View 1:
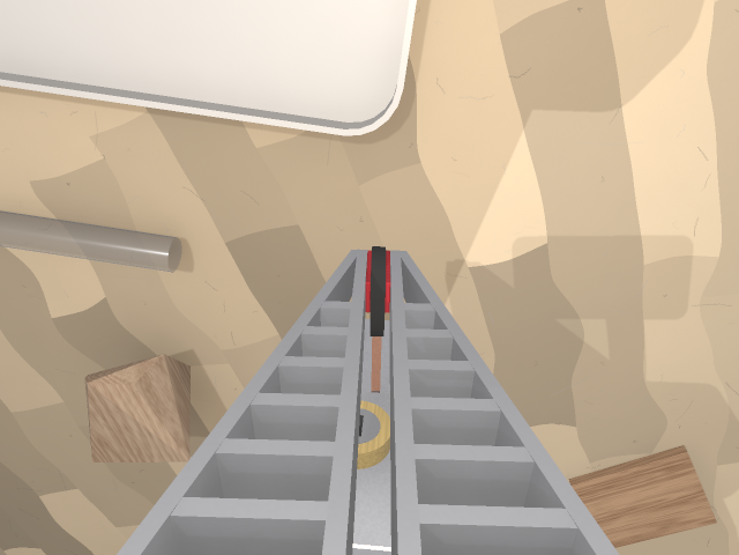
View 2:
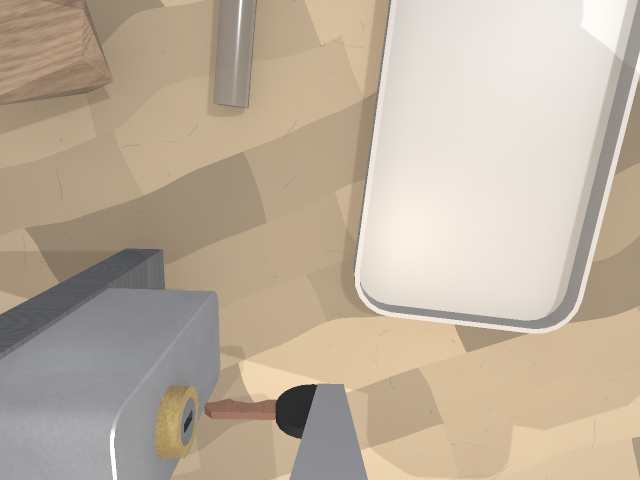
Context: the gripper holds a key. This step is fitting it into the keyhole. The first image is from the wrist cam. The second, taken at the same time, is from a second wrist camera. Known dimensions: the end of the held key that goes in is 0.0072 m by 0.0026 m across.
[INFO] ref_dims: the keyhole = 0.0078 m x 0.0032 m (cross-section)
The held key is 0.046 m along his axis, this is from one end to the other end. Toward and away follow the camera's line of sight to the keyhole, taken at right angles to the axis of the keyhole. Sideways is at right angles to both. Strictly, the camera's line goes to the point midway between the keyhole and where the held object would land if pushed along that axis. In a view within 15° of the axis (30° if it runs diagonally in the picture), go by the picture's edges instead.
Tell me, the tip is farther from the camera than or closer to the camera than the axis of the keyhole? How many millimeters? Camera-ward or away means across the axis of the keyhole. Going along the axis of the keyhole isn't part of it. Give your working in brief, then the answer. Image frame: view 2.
View 2: tip at [205, 408], keyhole at [188, 421]
View 1: tip at [375, 390], keyhole at [356, 425]
Let g be the gap along the axis, d the offset away from view 2's camera, and s the offset downward in view 2
s ≈ -3.9 mm
In view 2 it looks 4.8 mm out along the axis: 0.96 g + 0.28 d = 4.8
In view 1 it looks 5.4 mm across the axis (right is positive): 0.63 d + 0.78 s = 5.4
Solving: g = 1.1 mm, d = 13.4 mm
=> Farther, 13.4 mm

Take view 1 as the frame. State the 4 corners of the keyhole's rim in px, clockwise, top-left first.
[352, 414], [363, 415], [361, 436], [349, 435]

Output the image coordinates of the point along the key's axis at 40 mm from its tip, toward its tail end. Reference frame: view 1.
[378, 272]

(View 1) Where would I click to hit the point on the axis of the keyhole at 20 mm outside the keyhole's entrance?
[357, 369]

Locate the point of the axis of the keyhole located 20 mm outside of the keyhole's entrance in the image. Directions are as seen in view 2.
[256, 423]

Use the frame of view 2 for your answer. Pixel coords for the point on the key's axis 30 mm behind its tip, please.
[298, 409]

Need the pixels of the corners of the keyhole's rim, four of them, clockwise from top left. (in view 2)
[192, 408], [192, 418], [184, 434], [183, 424]

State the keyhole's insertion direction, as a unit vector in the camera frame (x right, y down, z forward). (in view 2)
[-1.00, -0.02, 0.03]

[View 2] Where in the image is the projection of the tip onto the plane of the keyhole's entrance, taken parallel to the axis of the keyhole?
[202, 408]

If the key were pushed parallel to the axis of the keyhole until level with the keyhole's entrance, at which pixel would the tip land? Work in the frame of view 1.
[375, 392]

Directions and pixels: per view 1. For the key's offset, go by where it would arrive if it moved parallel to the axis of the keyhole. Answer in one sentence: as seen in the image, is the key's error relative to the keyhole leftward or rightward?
Its error is rightward.

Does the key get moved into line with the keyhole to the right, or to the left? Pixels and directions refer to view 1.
left
